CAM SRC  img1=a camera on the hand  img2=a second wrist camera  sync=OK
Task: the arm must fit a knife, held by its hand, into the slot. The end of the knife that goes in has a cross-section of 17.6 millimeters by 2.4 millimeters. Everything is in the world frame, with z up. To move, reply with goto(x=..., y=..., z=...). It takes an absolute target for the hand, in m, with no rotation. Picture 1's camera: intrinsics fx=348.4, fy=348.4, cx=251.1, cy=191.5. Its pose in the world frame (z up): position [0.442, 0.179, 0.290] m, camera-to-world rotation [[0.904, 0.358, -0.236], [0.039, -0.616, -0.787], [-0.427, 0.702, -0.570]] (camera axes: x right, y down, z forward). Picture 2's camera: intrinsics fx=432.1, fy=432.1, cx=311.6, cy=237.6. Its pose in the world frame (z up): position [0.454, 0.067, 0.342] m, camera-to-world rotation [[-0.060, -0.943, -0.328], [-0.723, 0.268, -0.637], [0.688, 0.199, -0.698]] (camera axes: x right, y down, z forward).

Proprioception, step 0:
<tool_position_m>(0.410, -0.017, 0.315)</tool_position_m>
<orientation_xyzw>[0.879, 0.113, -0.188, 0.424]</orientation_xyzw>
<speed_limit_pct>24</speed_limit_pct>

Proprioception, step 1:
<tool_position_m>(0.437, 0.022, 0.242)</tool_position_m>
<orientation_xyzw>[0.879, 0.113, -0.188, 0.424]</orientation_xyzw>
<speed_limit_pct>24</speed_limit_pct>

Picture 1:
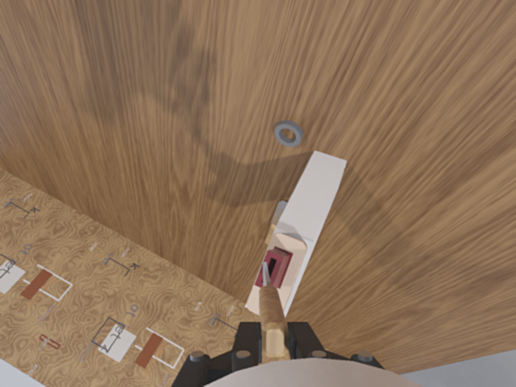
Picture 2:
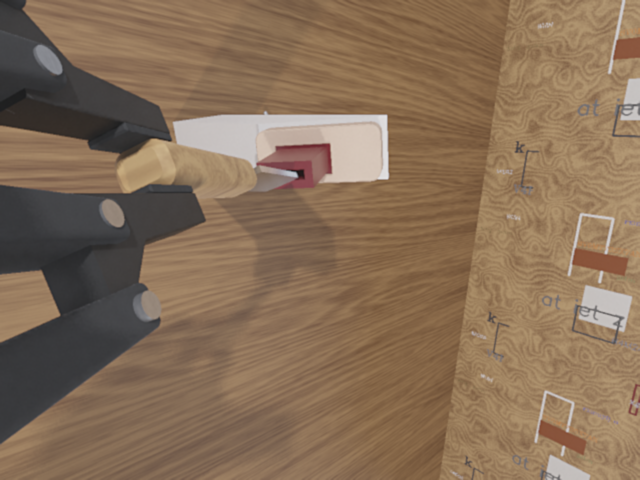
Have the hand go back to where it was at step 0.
goto(x=0.410, y=-0.017, z=0.315)

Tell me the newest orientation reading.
[0.879, 0.113, -0.188, 0.424]

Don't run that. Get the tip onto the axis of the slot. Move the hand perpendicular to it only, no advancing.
goto(x=0.440, y=0.023, z=0.241)
